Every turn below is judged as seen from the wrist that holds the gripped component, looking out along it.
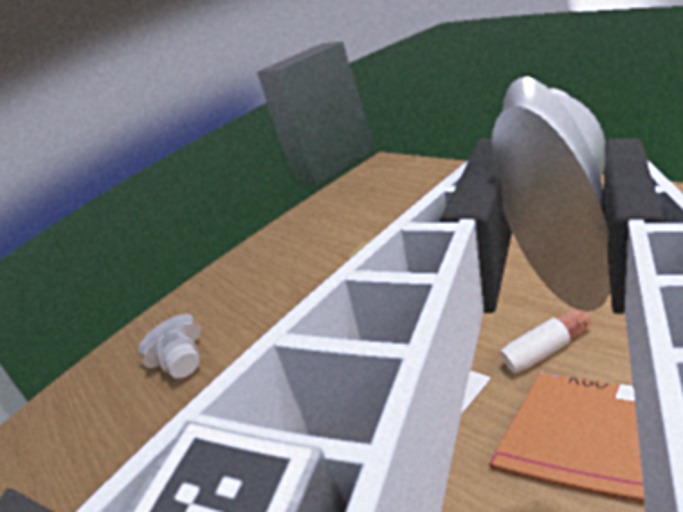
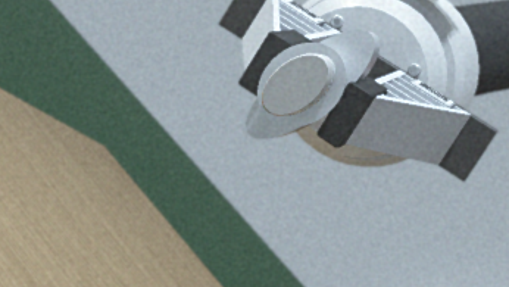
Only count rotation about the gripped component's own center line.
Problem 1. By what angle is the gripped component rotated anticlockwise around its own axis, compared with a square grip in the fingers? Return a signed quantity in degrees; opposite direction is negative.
18.3
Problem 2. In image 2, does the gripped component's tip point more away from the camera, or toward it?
toward
